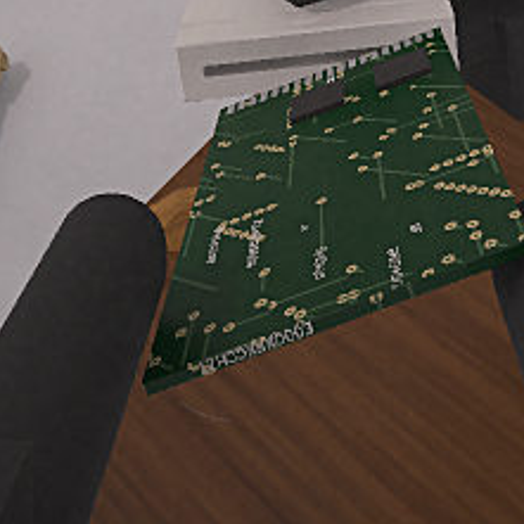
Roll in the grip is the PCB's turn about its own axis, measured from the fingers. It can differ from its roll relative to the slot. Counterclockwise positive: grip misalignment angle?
+21°

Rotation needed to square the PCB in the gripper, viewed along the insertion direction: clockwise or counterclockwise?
Clockwise

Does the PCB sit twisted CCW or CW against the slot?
It sits twisted 14° CCW.

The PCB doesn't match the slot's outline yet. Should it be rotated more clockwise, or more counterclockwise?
It should be rotated more clockwise.

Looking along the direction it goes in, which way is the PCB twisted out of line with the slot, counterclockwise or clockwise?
It's twisted 14° counterclockwise out of line.

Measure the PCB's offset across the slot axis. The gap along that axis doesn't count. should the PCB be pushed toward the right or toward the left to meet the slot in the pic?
toward the left

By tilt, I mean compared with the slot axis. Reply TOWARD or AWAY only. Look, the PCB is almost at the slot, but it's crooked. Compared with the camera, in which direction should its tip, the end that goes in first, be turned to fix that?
TOWARD

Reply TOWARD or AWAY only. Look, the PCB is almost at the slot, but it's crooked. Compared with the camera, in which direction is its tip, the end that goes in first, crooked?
AWAY

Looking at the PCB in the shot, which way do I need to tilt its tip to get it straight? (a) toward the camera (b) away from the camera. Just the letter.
a
